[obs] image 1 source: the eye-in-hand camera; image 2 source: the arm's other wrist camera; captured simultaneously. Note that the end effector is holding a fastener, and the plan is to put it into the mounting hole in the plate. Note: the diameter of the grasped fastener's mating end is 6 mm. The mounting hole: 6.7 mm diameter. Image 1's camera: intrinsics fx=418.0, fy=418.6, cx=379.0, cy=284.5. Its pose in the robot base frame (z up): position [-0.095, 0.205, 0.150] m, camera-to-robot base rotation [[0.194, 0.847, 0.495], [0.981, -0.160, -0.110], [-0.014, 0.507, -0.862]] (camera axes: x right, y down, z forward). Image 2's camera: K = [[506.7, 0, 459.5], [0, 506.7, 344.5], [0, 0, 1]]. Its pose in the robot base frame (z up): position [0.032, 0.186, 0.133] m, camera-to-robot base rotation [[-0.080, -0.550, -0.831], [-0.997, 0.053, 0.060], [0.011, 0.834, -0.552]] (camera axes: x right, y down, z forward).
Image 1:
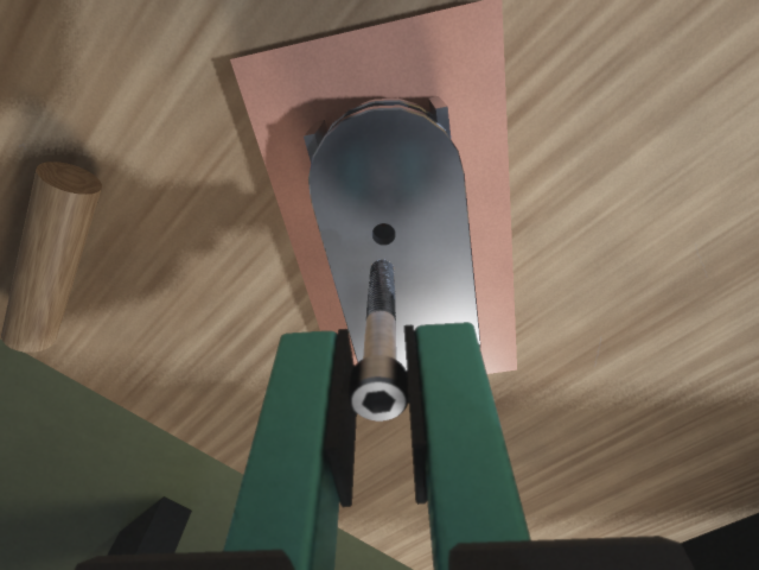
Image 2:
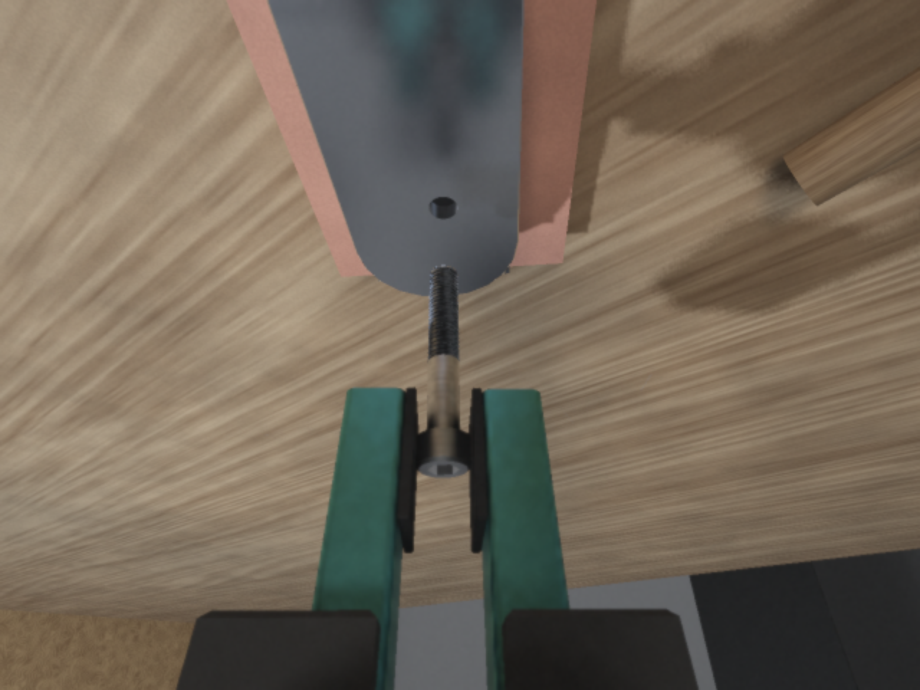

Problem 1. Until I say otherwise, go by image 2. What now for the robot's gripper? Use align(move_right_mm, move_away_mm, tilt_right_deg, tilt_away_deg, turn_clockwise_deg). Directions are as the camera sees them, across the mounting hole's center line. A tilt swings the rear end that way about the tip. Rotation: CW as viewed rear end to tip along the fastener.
align(-0.3, 0.2, 0, 0, 0)
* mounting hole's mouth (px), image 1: (383, 234)
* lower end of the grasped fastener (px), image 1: (382, 269)
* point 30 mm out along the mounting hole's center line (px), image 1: (383, 289)
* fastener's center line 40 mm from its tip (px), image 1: (378, 391)
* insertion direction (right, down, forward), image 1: [0.01, -0.51, 0.86]
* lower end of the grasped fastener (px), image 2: (443, 274)
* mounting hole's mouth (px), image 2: (443, 208)
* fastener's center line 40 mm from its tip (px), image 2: (443, 456)
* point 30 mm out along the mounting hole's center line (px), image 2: (442, 310)
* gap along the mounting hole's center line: 20.5 mm
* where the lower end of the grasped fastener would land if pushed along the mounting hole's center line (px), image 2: (444, 207)
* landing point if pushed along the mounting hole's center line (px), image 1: (382, 235)
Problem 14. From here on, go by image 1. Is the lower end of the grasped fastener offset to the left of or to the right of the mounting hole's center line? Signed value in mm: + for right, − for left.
-0.3
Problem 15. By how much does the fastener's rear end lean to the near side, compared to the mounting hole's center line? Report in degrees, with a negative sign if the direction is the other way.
0
